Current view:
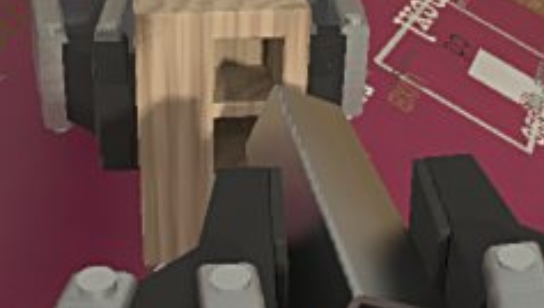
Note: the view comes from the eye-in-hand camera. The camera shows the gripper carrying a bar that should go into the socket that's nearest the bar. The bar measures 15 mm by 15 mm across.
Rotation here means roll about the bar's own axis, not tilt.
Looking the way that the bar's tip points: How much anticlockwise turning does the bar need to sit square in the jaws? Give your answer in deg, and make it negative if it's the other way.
26
